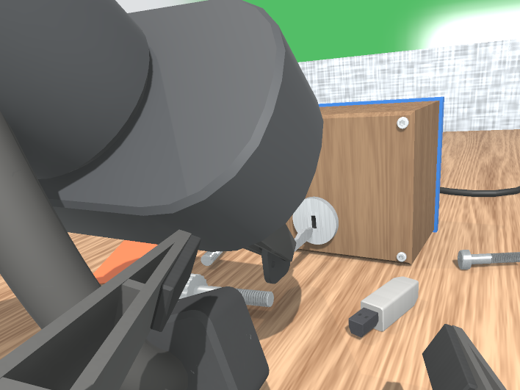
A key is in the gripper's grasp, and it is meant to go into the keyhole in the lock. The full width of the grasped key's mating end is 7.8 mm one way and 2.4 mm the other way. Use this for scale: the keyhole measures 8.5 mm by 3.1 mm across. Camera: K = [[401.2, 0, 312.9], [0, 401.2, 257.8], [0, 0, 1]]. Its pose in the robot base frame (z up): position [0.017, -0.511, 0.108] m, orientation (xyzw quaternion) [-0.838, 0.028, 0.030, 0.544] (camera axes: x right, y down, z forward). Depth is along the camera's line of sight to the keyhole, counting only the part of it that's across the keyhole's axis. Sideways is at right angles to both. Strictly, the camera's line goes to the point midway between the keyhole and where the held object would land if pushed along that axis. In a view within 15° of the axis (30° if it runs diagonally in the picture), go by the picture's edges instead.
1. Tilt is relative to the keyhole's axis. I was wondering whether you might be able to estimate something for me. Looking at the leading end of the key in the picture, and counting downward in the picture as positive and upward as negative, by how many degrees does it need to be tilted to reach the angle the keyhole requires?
+2°
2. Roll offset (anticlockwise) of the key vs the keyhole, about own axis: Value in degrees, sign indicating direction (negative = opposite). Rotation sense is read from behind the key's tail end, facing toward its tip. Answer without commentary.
-1
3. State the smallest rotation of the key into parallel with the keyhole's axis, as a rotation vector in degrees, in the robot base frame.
[0, 0, -3]
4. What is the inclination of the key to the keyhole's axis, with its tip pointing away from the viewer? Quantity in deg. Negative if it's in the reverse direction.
3
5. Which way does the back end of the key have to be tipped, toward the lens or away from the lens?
Away from the lens
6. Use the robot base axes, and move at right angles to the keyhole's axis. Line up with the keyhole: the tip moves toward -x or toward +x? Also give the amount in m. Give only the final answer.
0.0000 m
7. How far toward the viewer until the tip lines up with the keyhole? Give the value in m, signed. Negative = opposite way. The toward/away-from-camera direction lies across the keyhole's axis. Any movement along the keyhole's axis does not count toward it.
0.0019
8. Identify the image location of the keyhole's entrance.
(313, 221)
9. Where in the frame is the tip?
(311, 229)
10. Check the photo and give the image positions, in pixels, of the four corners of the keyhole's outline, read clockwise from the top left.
(311, 215), (315, 215), (316, 228), (312, 228)
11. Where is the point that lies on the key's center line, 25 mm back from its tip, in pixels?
(293, 244)
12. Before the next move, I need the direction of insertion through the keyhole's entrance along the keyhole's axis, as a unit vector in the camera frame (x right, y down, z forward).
[0.45, -0.40, 0.80]
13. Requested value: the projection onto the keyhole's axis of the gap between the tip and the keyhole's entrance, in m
0.0045 m
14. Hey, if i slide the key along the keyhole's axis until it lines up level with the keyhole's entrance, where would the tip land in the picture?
(314, 226)
